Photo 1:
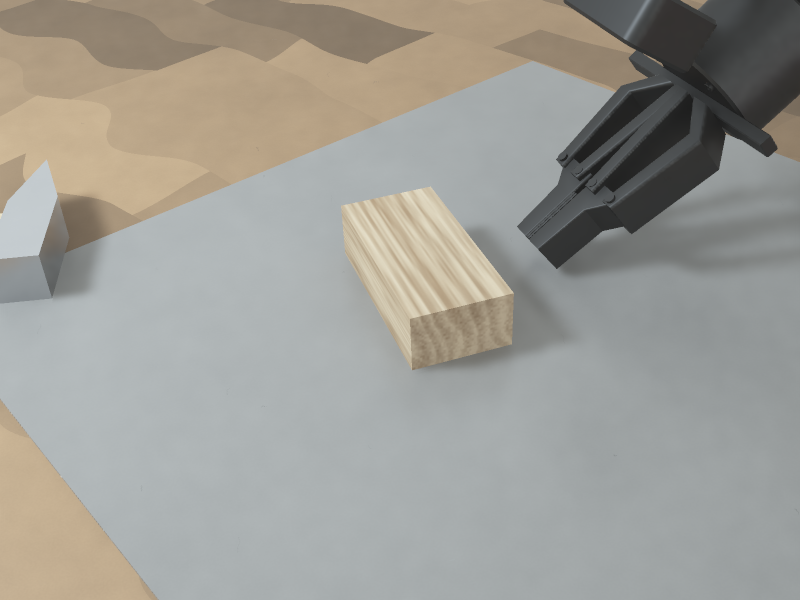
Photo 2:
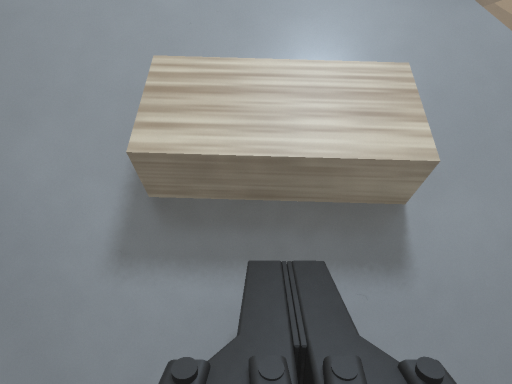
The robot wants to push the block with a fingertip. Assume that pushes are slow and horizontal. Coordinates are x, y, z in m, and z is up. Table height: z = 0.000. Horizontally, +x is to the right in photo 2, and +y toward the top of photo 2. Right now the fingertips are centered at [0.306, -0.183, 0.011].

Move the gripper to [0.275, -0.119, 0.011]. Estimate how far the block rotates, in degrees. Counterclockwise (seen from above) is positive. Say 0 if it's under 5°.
-34

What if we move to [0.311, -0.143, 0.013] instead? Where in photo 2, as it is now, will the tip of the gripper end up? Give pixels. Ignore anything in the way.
[296, 170]

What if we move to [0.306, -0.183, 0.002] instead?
[282, 294]

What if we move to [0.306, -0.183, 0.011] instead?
[287, 286]

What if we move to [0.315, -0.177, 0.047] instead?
[345, 210]
